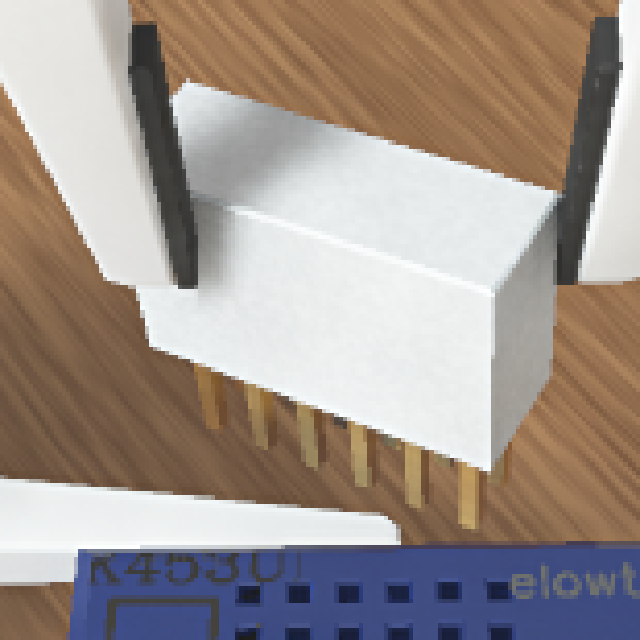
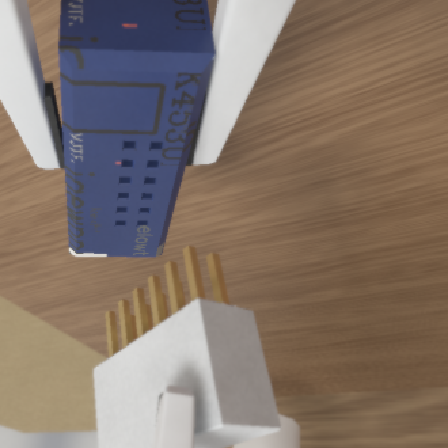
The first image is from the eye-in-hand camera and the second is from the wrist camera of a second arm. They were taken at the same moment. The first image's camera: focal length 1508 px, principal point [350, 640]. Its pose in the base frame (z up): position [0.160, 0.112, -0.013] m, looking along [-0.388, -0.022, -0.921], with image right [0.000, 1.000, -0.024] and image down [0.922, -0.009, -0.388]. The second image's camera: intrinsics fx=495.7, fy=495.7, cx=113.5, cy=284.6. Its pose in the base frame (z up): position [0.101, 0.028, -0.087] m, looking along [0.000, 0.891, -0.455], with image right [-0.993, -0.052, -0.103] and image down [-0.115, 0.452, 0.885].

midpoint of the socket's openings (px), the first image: [374, 612]
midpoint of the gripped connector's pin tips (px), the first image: [355, 450]
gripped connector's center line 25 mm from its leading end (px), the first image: [334, 231]
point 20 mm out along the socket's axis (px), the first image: [370, 498]

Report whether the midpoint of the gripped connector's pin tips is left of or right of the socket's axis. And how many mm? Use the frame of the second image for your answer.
right, 3 mm

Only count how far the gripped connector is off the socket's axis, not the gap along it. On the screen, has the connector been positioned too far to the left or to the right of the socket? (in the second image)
It has been positioned too far to the right.
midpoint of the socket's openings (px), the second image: [137, 189]

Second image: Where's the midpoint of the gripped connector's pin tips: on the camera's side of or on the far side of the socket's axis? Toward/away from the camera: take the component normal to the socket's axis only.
camera's side

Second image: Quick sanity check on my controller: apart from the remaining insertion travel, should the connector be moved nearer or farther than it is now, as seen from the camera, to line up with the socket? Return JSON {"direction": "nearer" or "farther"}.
{"direction": "farther"}

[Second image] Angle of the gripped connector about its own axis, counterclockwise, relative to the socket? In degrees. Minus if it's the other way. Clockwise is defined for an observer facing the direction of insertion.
-28

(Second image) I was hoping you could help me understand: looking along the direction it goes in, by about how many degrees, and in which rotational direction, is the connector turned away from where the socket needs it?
28° clockwise
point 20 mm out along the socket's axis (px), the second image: [141, 273]

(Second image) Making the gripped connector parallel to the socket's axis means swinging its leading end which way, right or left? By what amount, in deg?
right, 4°

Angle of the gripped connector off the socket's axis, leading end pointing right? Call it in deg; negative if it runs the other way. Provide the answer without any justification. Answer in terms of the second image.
-4

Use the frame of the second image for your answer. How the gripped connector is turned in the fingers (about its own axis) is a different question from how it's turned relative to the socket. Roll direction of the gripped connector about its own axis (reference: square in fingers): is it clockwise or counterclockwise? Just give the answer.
clockwise
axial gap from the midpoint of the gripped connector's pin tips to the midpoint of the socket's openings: 23 mm
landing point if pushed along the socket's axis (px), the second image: [150, 185]

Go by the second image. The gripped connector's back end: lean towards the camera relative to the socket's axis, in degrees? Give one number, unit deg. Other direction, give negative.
+1
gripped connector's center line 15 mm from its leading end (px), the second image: [167, 362]
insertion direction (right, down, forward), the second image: [-0.02, -0.89, 0.46]
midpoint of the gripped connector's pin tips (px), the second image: [156, 286]
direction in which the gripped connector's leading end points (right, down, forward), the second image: [-0.08, -0.87, 0.48]
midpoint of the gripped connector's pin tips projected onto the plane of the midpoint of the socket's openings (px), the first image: [362, 590]

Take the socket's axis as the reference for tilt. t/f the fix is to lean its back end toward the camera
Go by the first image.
true
